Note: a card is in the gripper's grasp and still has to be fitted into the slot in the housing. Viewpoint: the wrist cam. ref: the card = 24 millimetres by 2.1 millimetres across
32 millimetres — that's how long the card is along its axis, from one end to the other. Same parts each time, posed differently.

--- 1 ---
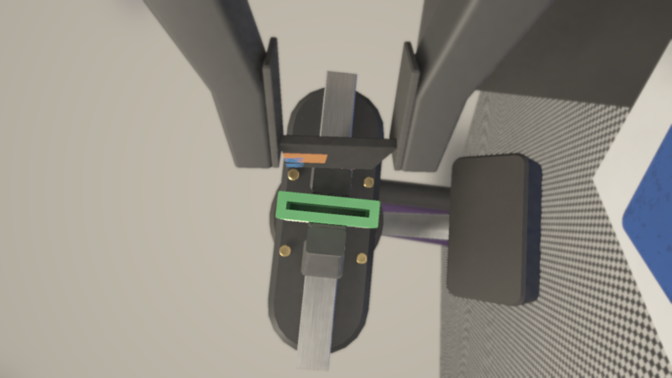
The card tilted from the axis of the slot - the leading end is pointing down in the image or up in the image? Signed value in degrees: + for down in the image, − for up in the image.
0
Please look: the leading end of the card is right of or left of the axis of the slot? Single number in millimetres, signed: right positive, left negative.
0.4
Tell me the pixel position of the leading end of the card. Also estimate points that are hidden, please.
[329, 164]
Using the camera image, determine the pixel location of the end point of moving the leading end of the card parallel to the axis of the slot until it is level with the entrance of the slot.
[329, 167]
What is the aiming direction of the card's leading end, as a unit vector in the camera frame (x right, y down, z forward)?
[-0.08, 0.09, 0.99]

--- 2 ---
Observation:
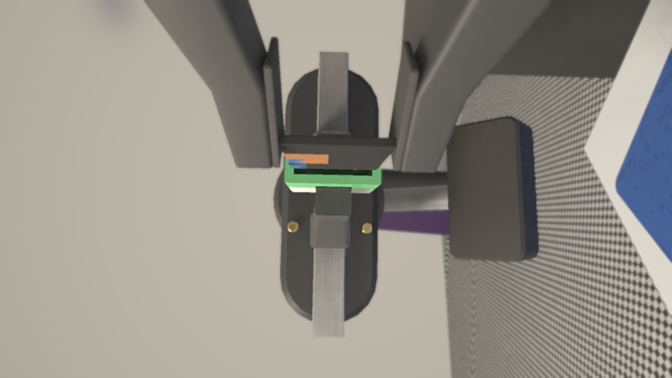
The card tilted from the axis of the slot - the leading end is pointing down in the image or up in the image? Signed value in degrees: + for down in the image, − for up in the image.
0
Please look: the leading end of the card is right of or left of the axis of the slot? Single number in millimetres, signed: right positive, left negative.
0.0
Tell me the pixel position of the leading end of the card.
[334, 165]
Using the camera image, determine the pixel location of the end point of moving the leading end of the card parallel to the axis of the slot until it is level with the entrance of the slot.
[333, 171]
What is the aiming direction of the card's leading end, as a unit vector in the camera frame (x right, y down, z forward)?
[-0.03, 0.10, 0.99]
